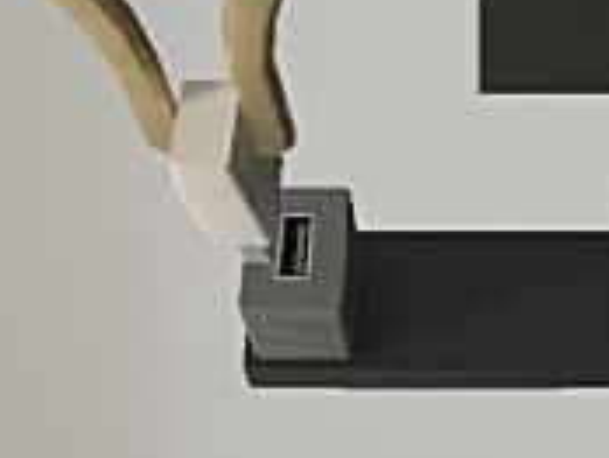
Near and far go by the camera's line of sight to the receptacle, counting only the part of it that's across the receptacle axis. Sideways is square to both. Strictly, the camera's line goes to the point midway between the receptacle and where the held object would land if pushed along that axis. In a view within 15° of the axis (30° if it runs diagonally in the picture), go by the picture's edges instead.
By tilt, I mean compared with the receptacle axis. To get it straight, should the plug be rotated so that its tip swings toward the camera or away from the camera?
Toward the camera
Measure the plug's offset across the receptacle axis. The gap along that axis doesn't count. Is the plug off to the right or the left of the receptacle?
It's off to the left.
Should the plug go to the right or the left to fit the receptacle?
It should go to the right.
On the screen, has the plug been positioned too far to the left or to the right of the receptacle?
It has been positioned too far to the left.
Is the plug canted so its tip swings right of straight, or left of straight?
Right
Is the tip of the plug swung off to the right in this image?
Yes.
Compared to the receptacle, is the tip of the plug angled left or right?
Right.
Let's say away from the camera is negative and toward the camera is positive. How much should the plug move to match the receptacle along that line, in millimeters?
-7.4 mm
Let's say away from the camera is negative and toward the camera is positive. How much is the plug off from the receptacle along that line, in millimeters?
+7.4 mm
